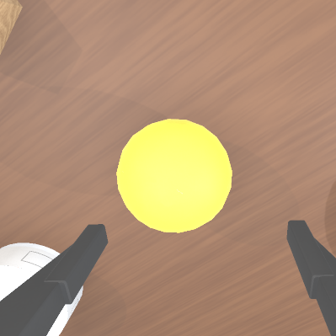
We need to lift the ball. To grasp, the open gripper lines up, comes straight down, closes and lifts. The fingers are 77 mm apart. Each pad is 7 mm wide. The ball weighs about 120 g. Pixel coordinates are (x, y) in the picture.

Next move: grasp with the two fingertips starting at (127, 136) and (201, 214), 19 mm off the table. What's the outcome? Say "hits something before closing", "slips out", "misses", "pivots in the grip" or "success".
success
